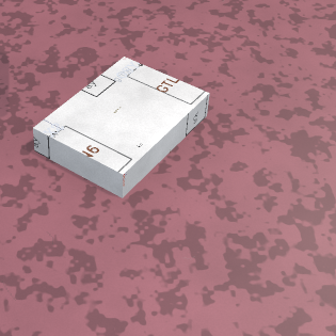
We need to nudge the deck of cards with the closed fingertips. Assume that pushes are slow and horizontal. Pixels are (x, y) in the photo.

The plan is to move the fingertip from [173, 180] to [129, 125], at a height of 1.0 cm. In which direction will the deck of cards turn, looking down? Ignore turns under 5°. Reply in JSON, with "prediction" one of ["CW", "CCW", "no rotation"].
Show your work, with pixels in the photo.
In the photo, it goes mostly up.
The center of mass is at [123, 121].
The push's line passes through the center of mass.
Pushing up, through the center of mass, slides it with almost no turn.
Answer: {"prediction": "no rotation"}
